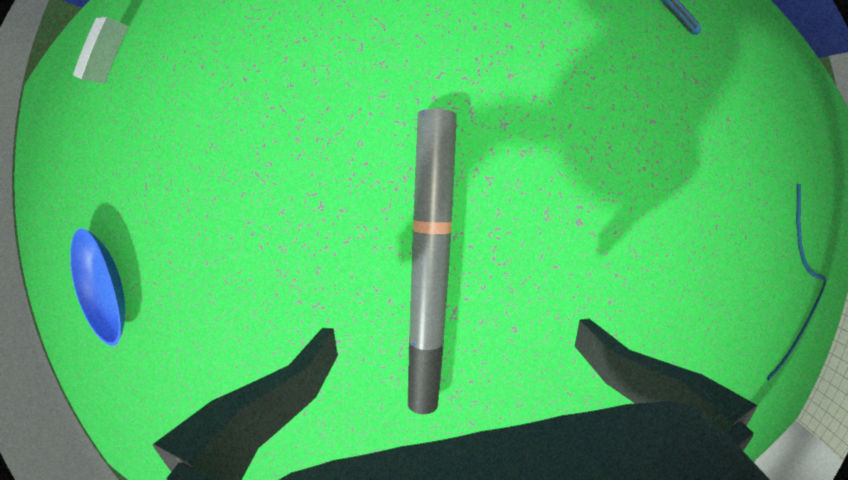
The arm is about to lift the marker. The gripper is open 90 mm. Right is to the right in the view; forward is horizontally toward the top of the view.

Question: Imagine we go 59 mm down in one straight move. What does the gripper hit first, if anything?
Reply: The table
